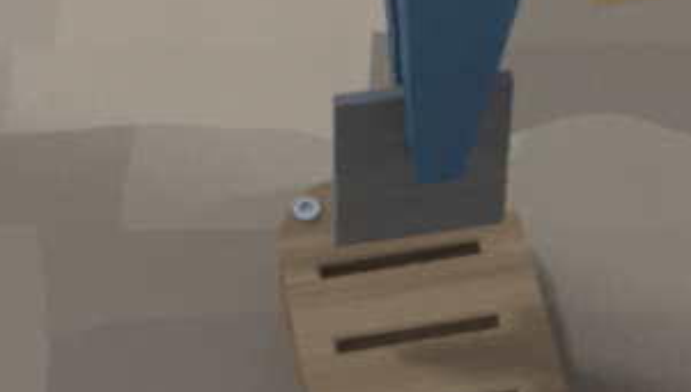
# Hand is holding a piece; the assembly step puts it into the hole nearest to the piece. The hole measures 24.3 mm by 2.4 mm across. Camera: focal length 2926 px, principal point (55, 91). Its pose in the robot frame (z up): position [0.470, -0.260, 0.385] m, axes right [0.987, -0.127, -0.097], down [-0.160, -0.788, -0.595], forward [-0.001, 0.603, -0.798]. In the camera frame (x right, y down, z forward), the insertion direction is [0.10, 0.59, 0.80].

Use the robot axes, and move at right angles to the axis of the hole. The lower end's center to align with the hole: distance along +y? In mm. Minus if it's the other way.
-2.2

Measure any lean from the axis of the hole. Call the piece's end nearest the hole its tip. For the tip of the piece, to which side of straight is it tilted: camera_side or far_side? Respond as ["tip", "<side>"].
["tip", "camera_side"]

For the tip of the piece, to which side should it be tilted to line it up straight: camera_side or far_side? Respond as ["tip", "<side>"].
["tip", "far_side"]

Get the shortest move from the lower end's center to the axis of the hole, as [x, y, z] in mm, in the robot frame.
[-0.5, -2.2, 0.0]

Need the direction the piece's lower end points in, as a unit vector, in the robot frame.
[-0.03, -0.04, -1.00]

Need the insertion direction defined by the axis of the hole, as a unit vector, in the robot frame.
[0.00, 0.00, -1.00]

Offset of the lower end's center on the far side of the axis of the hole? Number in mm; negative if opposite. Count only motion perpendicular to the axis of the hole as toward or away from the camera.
+2.3

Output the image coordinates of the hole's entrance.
(418, 332)

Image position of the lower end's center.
(418, 230)

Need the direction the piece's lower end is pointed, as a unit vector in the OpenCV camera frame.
[0.08, 0.63, 0.77]

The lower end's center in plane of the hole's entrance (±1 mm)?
No

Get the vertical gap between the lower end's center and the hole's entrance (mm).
23.6 mm

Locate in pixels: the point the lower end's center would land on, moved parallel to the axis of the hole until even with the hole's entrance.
(418, 318)

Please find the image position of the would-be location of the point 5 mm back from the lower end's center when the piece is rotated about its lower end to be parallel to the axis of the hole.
(418, 210)
